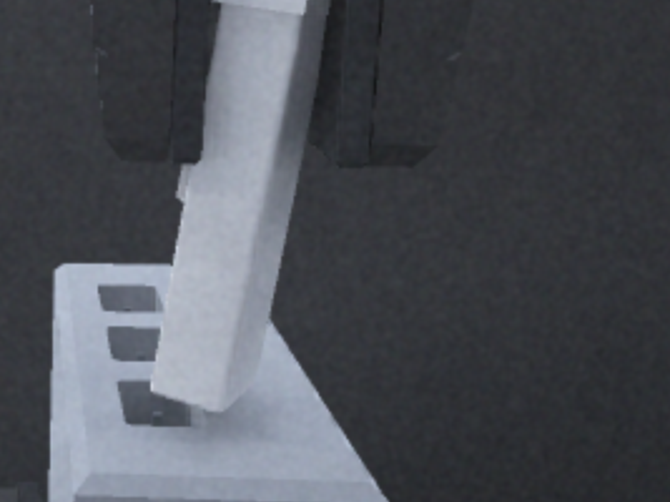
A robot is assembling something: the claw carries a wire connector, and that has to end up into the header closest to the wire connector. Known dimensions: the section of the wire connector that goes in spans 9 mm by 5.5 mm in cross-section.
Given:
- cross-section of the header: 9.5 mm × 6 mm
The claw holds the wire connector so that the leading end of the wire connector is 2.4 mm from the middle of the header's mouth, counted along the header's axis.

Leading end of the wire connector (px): (203, 387)
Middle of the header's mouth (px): (160, 402)
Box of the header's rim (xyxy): [116, 379, 209, 427]
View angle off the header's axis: 69°
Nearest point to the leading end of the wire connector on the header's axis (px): (161, 372)
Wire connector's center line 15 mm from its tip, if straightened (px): (214, 187)
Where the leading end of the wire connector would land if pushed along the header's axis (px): (202, 418)
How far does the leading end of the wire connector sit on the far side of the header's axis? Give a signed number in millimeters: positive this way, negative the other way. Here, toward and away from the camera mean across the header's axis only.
-2.6
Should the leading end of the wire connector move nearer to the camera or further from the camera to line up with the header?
Further
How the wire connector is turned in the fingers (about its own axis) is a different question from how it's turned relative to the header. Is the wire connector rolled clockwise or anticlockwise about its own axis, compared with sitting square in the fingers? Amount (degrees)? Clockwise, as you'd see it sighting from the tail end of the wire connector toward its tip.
Clockwise, 24°
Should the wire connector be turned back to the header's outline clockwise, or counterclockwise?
counterclockwise
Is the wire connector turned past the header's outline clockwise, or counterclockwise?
clockwise
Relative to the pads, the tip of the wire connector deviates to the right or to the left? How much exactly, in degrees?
Left, 7°
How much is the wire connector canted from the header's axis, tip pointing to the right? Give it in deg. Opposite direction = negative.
-7
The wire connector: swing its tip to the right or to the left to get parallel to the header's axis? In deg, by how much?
Right, 7°
